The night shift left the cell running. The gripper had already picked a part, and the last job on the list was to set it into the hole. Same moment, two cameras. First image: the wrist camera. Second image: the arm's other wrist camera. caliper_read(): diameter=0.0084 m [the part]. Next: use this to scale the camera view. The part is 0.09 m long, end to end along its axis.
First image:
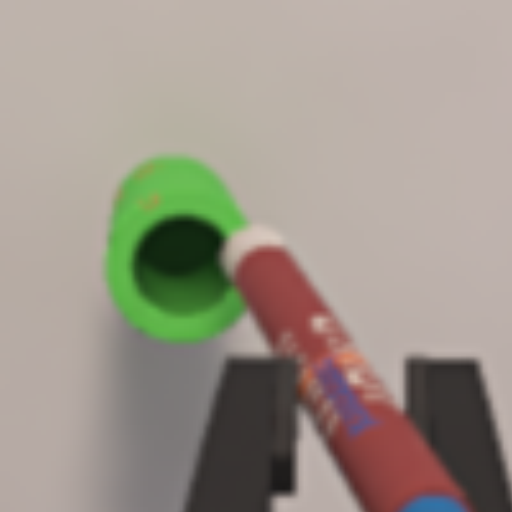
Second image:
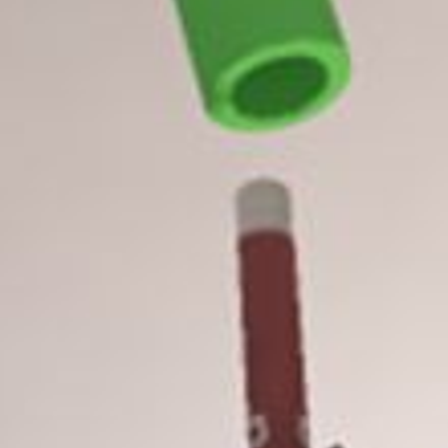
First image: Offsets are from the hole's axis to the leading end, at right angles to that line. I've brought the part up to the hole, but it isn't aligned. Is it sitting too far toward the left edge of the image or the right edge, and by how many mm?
The right edge, 9 mm

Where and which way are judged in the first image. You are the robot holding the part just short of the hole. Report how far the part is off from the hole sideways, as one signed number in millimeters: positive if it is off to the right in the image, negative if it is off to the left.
+9 mm

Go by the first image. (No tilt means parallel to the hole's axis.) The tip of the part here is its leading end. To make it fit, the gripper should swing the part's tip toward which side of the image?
Right

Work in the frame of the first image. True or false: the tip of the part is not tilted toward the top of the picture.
False

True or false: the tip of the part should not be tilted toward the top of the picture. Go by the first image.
True

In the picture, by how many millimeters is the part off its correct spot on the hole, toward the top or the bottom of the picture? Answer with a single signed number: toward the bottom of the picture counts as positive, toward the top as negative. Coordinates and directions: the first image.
-3 mm

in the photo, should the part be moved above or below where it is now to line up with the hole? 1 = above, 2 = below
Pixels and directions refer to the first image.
2
